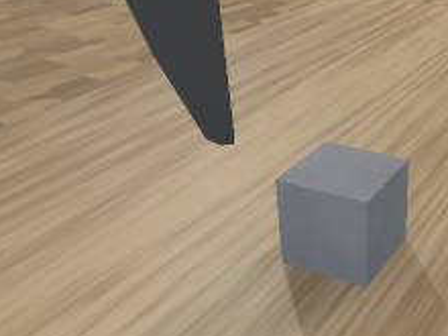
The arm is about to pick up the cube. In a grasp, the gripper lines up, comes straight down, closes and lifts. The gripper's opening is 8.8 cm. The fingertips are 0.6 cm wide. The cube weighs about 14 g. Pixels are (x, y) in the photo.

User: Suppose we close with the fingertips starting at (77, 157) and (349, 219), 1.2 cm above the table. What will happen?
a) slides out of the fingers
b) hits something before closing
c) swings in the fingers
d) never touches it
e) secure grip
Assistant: b
